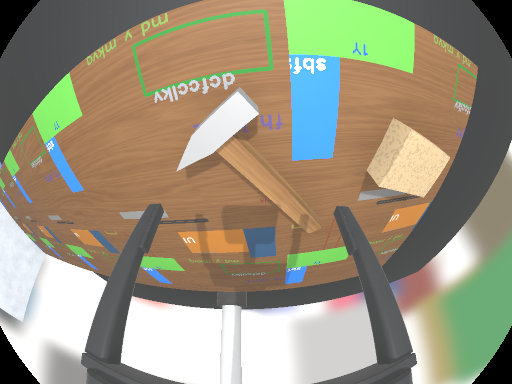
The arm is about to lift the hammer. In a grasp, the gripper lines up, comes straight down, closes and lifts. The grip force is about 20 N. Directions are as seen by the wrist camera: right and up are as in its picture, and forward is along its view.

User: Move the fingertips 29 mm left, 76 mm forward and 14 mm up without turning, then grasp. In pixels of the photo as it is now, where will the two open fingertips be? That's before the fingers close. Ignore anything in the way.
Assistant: (174, 187) and (273, 188)

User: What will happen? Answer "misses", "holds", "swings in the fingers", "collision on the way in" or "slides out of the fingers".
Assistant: collision on the way in

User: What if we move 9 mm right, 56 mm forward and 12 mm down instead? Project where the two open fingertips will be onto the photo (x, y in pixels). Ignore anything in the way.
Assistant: (204, 215) and (316, 216)

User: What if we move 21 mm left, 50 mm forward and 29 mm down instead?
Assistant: (171, 235) and (285, 238)

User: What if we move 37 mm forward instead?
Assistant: (186, 202) and (314, 204)

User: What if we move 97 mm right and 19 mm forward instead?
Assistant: (321, 205) and (415, 203)

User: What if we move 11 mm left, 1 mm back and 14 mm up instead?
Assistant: (146, 183) and (317, 185)

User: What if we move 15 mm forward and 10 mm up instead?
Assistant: (173, 190) and (325, 192)

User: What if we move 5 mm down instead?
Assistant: (163, 215) and (334, 217)
